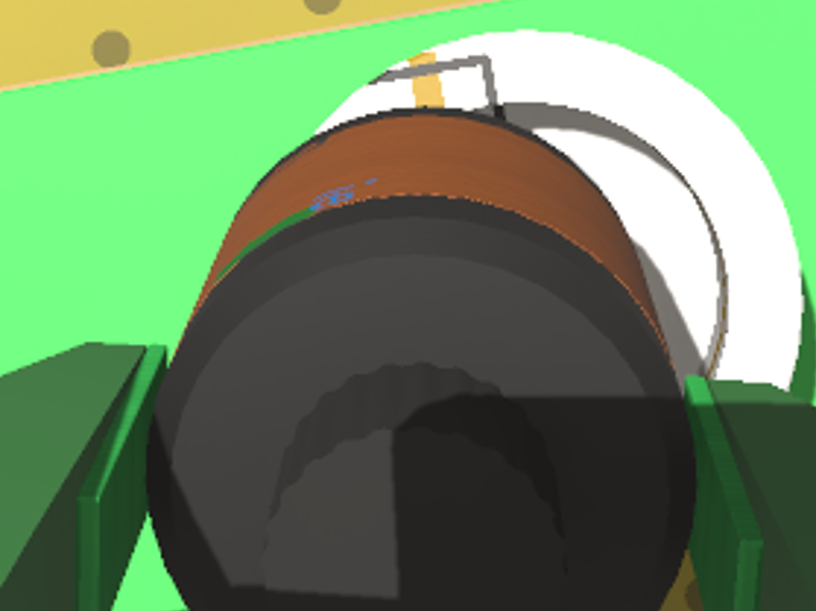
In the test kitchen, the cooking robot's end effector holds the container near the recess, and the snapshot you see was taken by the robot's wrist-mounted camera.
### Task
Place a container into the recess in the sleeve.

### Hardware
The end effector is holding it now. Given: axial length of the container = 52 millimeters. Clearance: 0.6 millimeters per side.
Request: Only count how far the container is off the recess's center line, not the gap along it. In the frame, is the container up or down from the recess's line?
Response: It's up from the line in the frame.
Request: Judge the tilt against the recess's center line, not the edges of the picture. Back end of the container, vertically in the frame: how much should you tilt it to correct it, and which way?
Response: 11°, up
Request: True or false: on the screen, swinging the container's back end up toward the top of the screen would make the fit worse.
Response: False
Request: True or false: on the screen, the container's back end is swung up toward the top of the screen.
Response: False
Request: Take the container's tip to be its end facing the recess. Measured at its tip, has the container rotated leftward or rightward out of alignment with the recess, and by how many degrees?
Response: Leftward, 3°
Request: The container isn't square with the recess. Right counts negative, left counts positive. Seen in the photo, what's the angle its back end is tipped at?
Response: -3°
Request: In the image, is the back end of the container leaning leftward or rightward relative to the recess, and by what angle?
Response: Rightward, 3°
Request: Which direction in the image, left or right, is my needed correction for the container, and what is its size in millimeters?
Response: Right, 8.0 mm
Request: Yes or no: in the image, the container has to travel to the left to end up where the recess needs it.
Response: No
